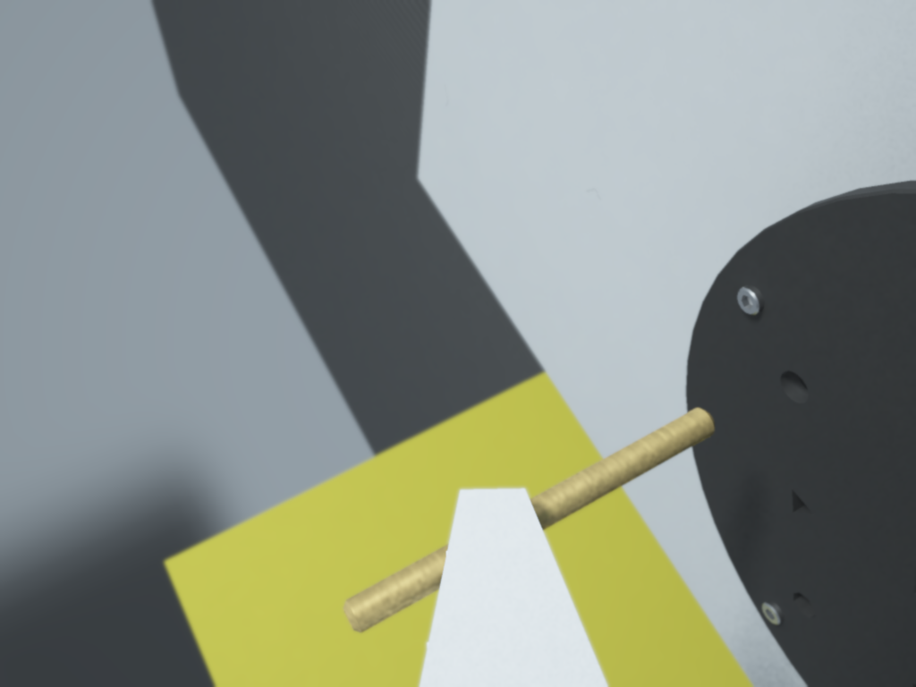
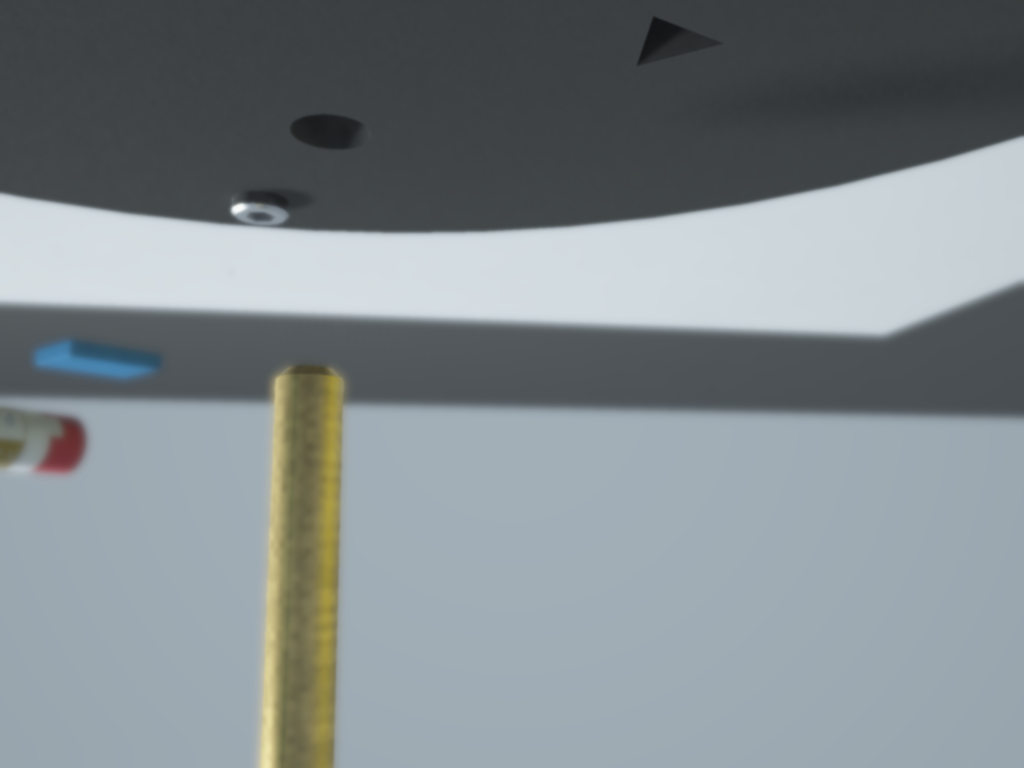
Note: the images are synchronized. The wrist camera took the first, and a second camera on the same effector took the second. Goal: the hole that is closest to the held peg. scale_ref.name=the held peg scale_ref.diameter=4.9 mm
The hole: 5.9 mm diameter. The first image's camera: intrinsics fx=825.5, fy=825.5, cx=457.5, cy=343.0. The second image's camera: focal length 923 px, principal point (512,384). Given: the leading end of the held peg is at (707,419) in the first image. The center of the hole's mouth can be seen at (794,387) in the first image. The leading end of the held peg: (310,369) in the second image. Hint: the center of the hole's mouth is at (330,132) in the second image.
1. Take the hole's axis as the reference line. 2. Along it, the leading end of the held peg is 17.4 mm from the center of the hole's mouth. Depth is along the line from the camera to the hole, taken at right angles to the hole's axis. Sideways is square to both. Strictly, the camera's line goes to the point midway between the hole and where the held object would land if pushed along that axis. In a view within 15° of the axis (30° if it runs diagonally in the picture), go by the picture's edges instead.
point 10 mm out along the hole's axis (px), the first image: (748,412)
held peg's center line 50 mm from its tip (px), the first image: (433,572)
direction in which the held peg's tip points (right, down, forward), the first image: [0.87, -0.40, 0.30]
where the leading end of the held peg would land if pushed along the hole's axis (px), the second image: (317,143)
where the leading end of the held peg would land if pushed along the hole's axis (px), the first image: (788,374)
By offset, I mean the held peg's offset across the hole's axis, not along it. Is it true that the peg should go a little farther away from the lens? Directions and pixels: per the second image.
No
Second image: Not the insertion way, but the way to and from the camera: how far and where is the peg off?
2.1 mm too far from the camera
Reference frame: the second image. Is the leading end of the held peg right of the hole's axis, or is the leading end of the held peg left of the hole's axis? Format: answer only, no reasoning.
left
